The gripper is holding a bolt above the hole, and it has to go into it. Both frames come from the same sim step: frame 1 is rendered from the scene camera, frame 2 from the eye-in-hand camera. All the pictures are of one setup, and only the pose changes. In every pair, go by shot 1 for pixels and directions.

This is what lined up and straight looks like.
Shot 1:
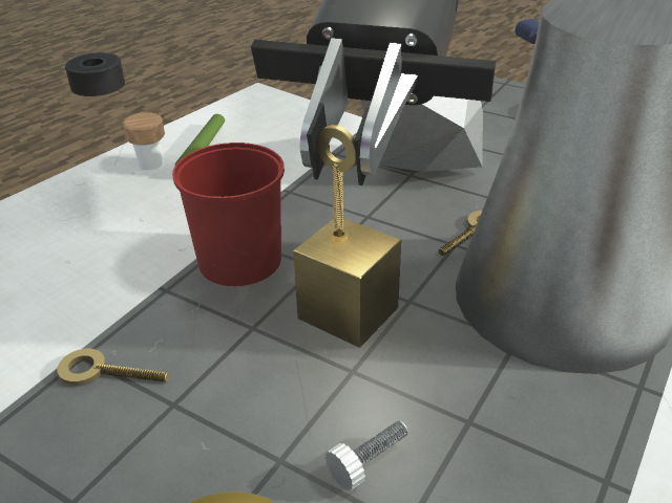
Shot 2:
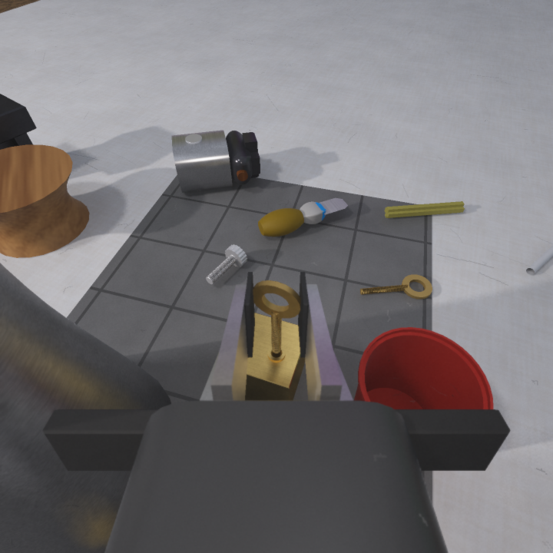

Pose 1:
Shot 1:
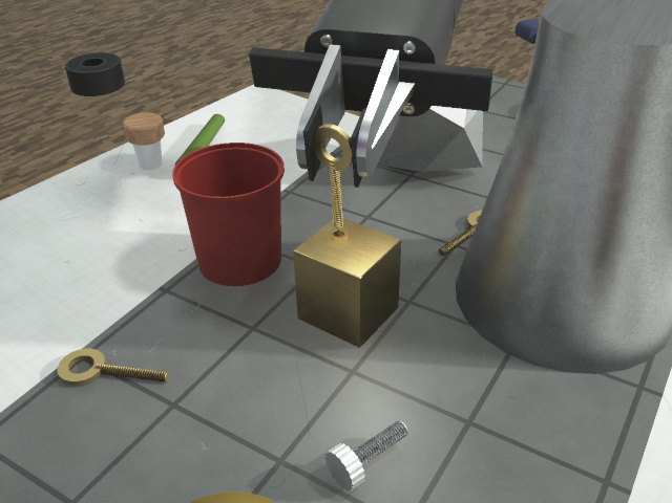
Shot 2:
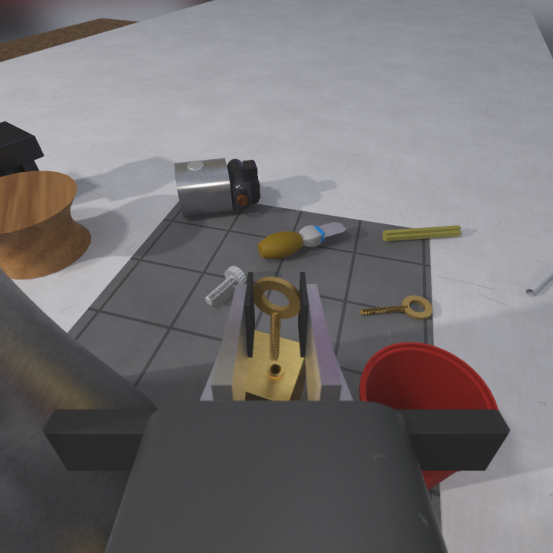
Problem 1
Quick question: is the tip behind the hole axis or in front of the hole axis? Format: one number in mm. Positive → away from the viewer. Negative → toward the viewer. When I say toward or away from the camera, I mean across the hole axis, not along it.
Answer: -2.4
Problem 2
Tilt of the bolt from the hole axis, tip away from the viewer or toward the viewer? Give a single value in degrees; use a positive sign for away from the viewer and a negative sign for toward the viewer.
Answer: +1
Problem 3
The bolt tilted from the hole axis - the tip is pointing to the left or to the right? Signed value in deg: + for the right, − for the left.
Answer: +2

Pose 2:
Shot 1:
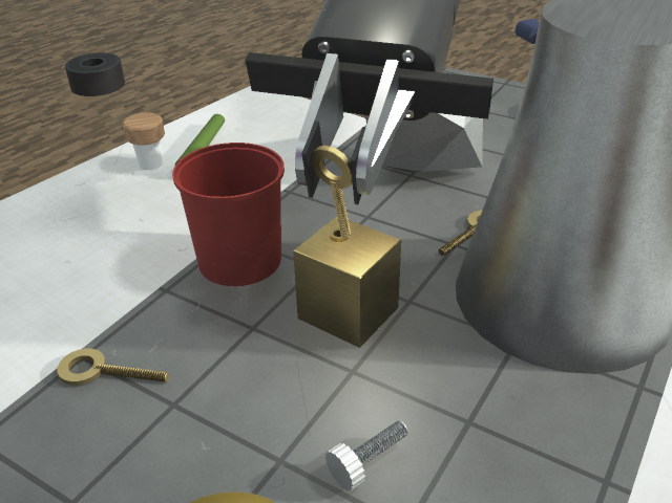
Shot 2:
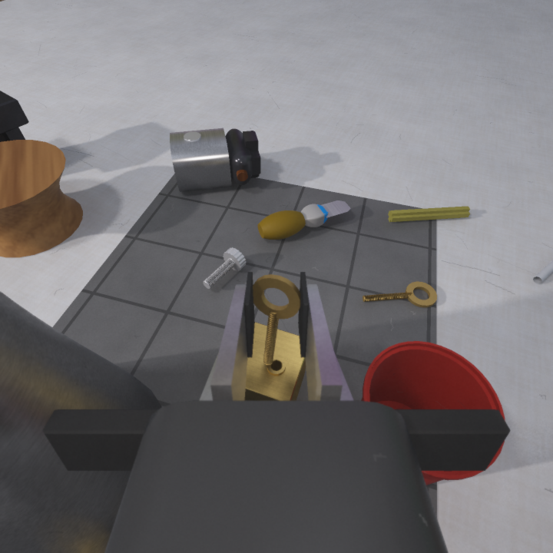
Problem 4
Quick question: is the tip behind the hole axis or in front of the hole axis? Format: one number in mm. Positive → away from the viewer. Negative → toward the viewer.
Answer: -2.2
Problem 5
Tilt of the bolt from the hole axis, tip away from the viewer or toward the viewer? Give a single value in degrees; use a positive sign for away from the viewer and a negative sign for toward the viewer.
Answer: +10
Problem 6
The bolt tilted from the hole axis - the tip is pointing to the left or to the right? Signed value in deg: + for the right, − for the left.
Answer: +8

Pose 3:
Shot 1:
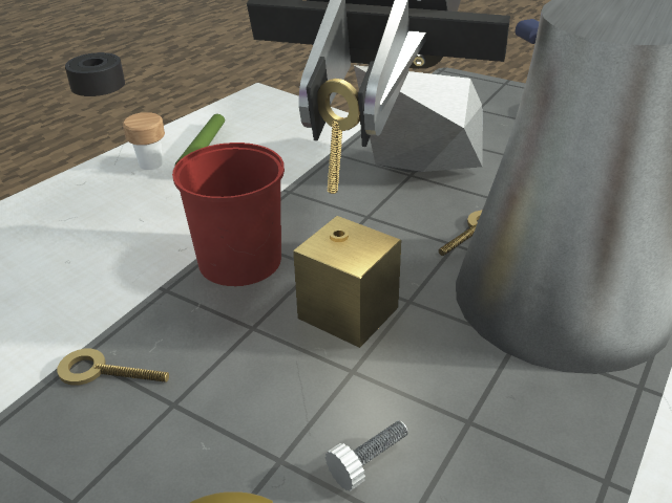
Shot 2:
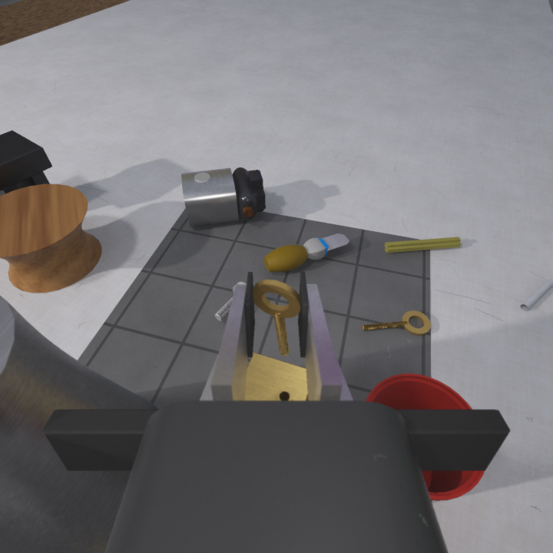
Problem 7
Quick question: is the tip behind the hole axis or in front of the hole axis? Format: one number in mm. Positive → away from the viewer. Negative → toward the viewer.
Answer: -8.2
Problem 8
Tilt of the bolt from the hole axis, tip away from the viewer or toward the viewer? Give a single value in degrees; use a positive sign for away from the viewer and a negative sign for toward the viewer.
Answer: +3
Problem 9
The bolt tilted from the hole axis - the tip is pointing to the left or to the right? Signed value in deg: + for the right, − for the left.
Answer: -5

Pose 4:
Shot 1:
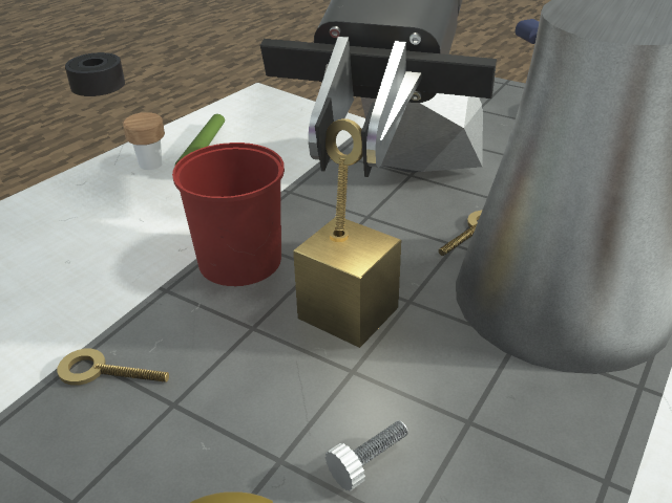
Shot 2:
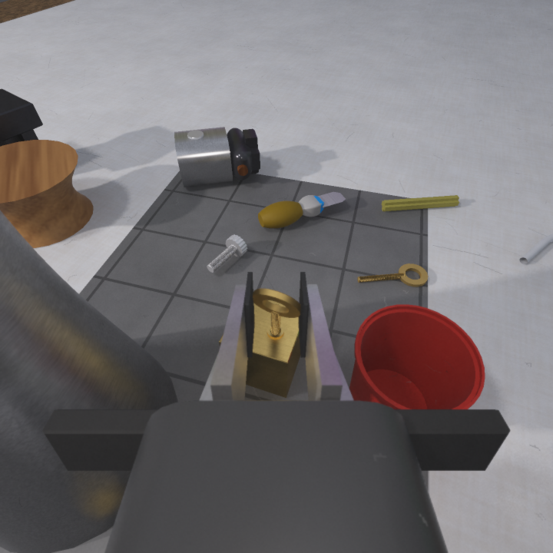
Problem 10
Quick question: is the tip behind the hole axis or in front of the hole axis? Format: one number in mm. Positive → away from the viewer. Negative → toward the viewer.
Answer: +1.0
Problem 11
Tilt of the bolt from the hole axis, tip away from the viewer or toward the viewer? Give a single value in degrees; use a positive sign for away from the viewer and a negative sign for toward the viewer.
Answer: -17
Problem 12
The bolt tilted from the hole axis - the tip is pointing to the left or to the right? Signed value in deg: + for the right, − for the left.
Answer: -4
